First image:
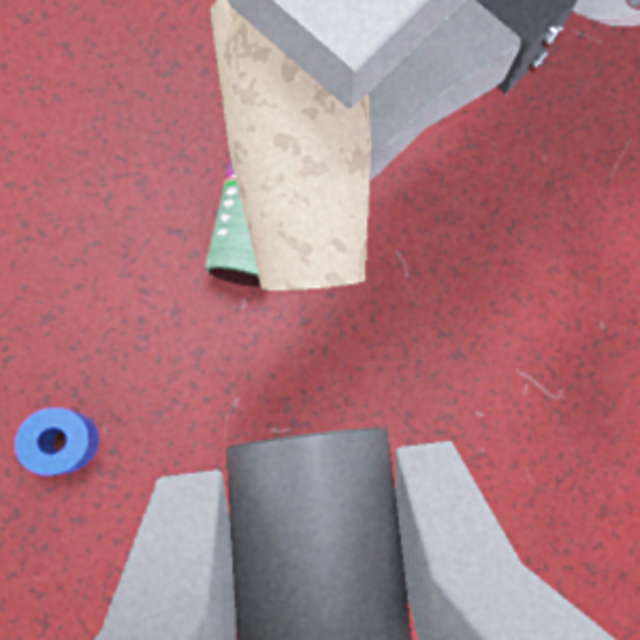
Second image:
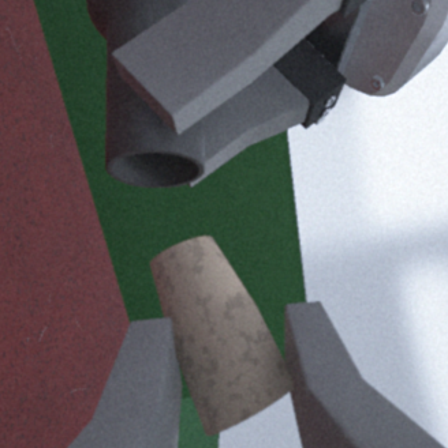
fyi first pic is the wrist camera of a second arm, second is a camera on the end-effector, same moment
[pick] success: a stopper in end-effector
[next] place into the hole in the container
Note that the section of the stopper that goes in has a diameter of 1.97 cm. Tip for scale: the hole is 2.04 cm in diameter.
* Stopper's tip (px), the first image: (313, 283)
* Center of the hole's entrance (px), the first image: (308, 437)
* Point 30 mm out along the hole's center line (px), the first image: (291, 243)
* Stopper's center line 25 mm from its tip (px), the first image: (297, 107)
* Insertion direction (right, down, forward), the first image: [0.12, 0.97, -0.21]
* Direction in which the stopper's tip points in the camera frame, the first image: [0.07, 0.99, 0.13]
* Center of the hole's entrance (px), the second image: (157, 171)
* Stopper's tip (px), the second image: (182, 251)
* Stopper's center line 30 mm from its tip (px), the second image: (237, 374)
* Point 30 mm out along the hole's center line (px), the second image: (160, 291)
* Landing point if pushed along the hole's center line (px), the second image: (178, 165)
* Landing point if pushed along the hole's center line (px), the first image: (328, 433)
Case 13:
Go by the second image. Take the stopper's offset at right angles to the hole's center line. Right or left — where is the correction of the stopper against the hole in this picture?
Left
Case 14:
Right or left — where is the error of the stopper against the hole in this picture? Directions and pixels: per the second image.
Right
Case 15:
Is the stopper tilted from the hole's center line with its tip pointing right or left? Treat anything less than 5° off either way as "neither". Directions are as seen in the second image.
Left
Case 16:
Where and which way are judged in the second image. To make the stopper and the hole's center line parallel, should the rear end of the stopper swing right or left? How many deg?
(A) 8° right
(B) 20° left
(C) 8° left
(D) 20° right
B
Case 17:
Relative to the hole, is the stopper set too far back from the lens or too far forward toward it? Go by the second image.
Too far forward toward the lens, 3.4 mm.
